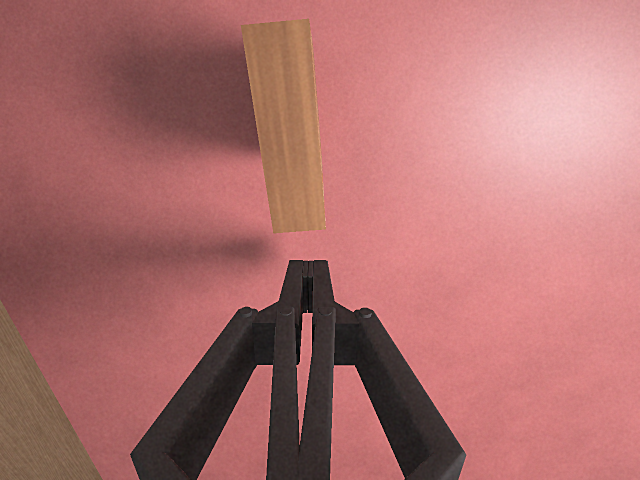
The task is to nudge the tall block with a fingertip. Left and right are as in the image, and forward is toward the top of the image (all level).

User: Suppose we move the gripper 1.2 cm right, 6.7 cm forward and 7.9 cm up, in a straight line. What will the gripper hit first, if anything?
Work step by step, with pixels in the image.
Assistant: Path of the gripper's tip: [308, 278] to [352, 213]
Height above the table: 3.4 cm to 11.3 cm
After 6.9 cm, a finger hits the tall block at [295, 230].
Answer: The tall block

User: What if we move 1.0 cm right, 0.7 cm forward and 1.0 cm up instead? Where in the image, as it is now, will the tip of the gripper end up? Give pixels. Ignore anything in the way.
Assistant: [328, 277]

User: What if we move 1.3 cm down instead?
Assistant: [309, 265]

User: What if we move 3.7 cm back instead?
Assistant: [309, 333]
